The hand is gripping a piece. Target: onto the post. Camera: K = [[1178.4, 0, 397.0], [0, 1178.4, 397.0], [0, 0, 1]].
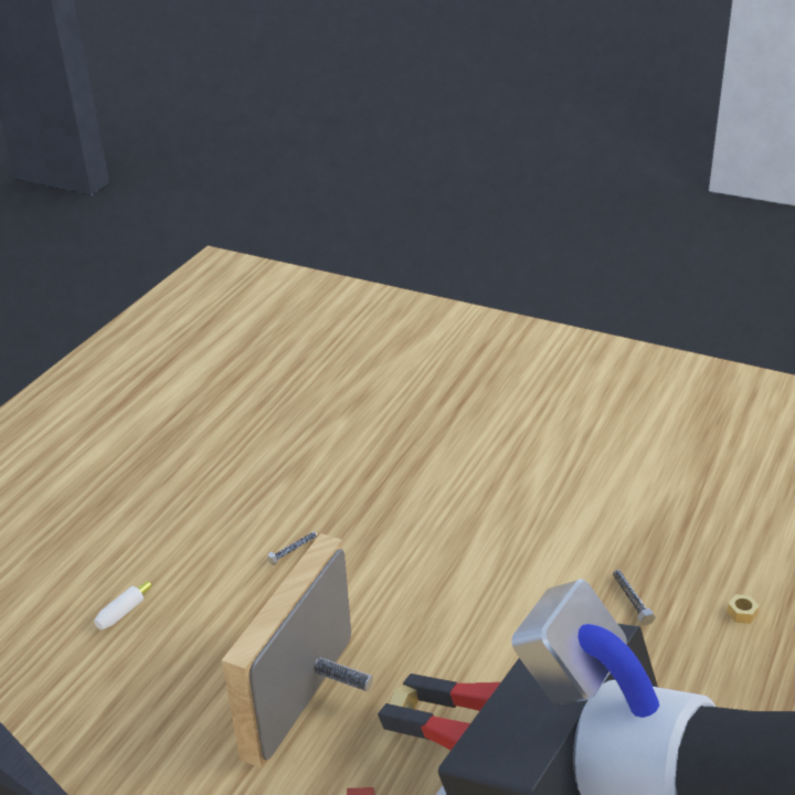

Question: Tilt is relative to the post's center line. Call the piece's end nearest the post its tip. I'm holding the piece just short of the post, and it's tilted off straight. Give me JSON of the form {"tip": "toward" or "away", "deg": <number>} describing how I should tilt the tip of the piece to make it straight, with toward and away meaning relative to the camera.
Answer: {"tip": "toward", "deg": 8}

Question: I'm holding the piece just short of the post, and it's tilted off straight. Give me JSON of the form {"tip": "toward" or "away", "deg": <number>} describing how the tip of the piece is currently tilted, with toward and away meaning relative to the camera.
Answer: {"tip": "away", "deg": 8}

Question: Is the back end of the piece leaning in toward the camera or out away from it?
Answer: toward

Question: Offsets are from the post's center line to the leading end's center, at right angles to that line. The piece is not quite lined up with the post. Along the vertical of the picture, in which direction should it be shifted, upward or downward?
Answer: Upward

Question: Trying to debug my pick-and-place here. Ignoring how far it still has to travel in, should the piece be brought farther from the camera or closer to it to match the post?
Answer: Farther

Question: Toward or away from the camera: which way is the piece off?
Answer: Toward the camera

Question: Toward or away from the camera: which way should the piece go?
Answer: Away from the camera
